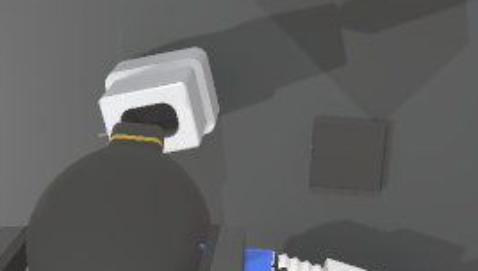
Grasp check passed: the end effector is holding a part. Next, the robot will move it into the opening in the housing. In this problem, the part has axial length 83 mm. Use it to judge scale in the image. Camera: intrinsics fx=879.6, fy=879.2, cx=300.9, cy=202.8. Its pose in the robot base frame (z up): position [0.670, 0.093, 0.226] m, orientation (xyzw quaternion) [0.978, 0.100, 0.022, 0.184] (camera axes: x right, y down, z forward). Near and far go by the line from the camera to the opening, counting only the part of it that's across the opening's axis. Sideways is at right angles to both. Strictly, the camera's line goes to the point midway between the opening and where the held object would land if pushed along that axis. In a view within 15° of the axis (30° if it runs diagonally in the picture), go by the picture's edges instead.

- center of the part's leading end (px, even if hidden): (138, 136)
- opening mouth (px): (149, 123)
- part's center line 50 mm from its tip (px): (123, 221)
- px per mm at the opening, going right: 4.4
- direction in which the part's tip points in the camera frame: [-0.12, -0.35, 0.93]
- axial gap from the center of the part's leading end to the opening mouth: 11.7 mm
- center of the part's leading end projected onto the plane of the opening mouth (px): (146, 121)

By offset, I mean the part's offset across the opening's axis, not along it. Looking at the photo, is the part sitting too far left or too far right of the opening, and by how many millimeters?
Too far left, 0.8 mm

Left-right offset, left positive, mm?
0.8 mm

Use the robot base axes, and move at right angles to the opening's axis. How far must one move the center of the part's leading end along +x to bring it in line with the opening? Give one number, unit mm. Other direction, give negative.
0.7

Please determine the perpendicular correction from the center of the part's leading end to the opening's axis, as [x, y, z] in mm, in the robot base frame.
[0.7, -0.3, 0.0]

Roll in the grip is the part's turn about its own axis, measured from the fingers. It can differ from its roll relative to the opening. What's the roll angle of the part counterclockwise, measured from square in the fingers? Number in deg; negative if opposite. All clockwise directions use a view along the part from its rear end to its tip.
-8

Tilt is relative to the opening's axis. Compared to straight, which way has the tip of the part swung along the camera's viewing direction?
Away from the camera

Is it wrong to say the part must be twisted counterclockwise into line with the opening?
No

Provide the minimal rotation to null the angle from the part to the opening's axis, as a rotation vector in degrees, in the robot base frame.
[2, -6, 0]

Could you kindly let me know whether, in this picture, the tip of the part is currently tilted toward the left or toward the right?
The tip is tilted toward the left.

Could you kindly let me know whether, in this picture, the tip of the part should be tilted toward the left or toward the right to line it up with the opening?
The tip should be tilted toward the right.
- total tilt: 7°
